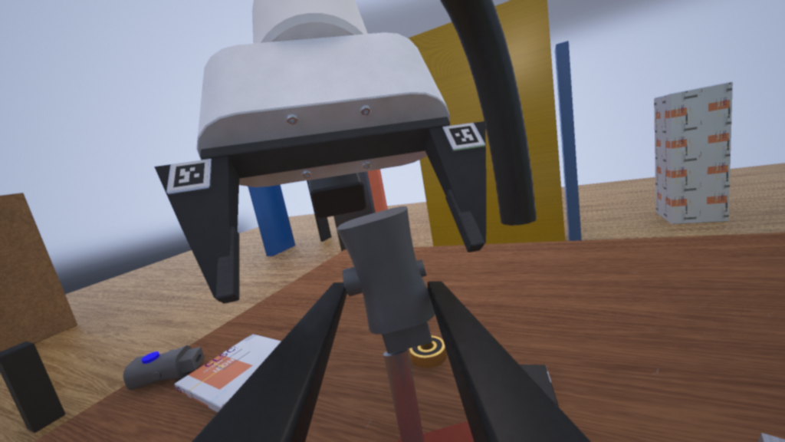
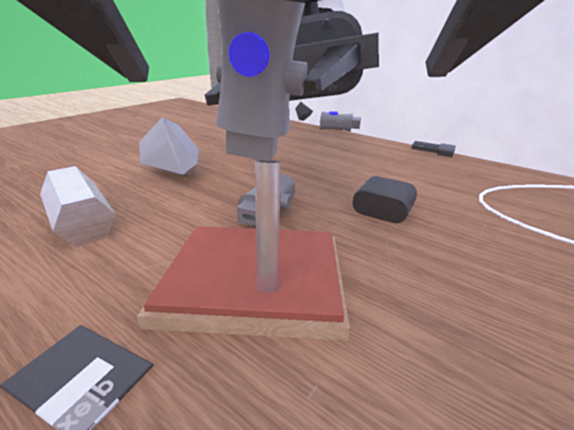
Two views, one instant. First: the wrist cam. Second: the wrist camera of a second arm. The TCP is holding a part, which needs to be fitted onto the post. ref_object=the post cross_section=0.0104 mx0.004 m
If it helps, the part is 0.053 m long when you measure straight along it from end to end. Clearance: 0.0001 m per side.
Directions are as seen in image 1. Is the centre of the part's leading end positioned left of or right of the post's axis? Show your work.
Leading end at (409, 340), post at (395, 351)
Gap along the axis ≈ 3.5 mm
Pushed straight on, it lands at (410, 347)
Its miss has a component of 15.4 px right
Scale that way ≈ 2.45 px/mm
Offset = 15.4 / 2.45 = 6.3 mm
So: right
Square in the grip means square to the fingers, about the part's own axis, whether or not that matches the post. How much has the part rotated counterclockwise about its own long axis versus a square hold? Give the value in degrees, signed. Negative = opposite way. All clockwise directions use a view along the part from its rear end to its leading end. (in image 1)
-1
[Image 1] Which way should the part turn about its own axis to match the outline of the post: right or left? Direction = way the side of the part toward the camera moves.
right
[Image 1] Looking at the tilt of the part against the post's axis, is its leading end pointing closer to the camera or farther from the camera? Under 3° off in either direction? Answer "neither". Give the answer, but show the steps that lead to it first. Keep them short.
Leading end at (409, 340)
50 mm back along its center line: (374, 224)
If it were straight, that would be at (388, 224)
The difference has a component of 5.0 px farther from the camera
At about 0.78 px/mm, that's 5.0 / 0.78 = 6.4 mm
Its rear end leans asin(6.4 / 50) = 7° that way, so its leading end points closer to the camera
So: closer
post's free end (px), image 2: (267, 161)
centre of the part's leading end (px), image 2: (252, 152)
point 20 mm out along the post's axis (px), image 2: (267, 110)
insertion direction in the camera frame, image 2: [-0.02, 0.91, 0.41]
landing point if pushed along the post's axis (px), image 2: (252, 161)
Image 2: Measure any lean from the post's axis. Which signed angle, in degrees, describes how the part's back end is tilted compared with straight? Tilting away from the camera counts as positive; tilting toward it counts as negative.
-8°
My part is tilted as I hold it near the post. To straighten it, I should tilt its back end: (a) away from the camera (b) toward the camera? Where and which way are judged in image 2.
a
